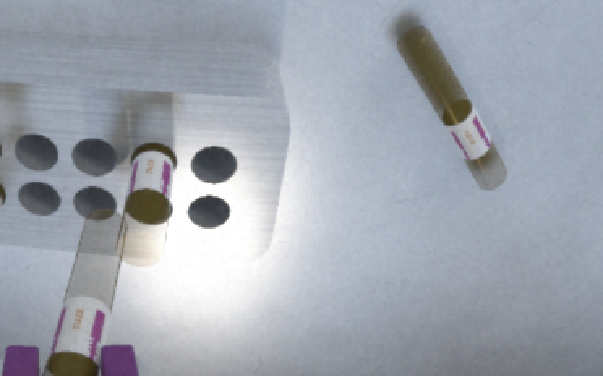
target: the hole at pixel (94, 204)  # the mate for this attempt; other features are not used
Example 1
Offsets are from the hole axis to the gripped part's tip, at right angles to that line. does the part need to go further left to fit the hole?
yes
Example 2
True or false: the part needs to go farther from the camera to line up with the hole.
True
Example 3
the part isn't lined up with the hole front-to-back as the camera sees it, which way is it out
forward, toward the camera
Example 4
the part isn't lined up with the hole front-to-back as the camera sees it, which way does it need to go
back, away from the camera
